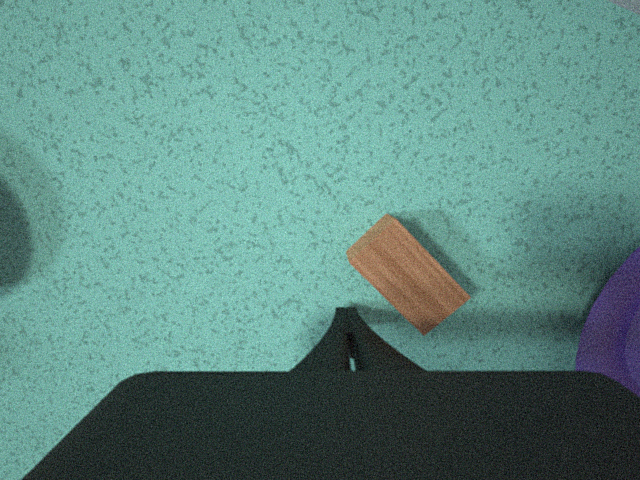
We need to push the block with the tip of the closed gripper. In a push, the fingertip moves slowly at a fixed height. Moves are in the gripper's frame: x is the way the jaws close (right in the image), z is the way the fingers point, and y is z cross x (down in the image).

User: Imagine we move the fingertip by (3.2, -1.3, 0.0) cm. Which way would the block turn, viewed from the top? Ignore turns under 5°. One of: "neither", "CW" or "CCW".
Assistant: CCW

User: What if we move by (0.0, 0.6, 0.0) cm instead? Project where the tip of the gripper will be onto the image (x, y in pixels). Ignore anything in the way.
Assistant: (345, 328)
